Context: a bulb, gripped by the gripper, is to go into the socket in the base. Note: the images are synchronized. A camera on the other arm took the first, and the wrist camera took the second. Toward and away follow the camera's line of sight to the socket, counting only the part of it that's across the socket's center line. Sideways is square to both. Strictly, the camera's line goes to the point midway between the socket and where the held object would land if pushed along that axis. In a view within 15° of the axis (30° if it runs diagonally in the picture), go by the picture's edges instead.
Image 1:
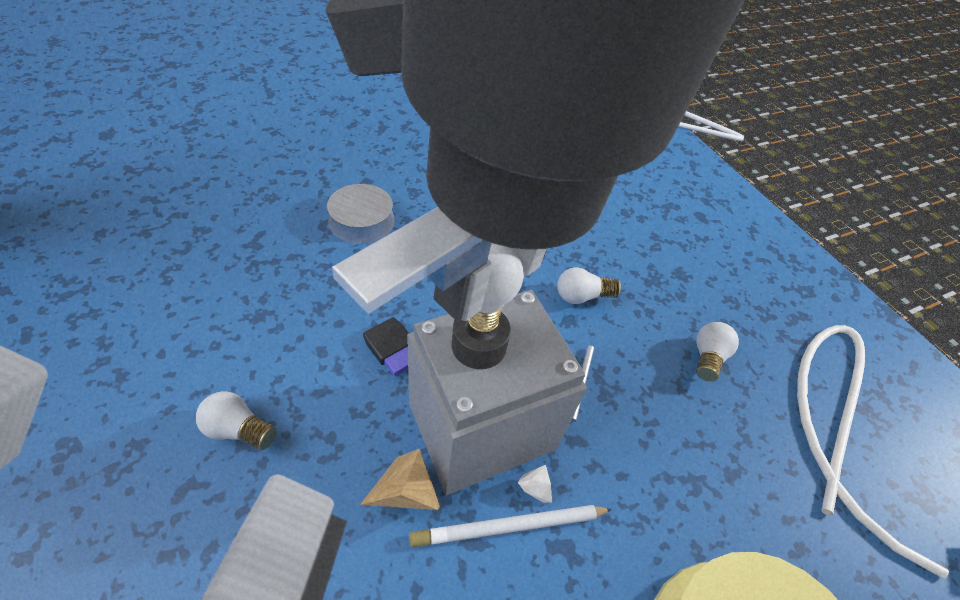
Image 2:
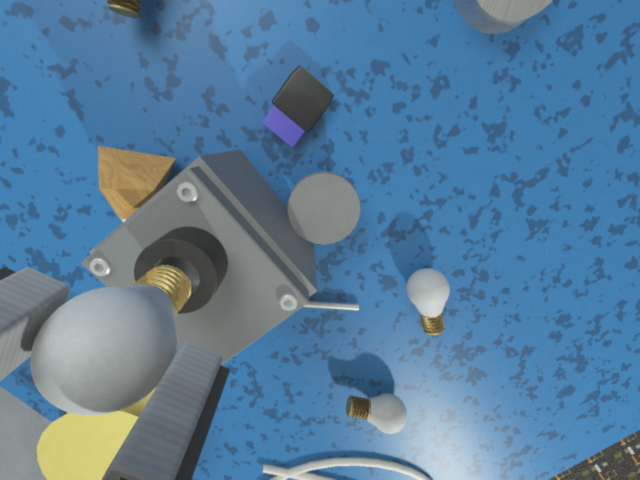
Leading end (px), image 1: (483, 319)
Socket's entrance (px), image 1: (482, 326)
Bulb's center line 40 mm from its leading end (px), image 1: (493, 256)
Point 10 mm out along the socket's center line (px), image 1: (484, 312)
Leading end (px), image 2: (169, 285)
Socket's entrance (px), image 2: (175, 278)
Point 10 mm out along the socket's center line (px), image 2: (161, 293)
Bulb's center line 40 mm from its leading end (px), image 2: (78, 382)
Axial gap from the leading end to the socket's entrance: 5 mm
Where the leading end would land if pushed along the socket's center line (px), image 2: (175, 278)
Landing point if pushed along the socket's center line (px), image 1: (482, 326)
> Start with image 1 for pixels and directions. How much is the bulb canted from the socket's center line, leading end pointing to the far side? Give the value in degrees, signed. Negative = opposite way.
0
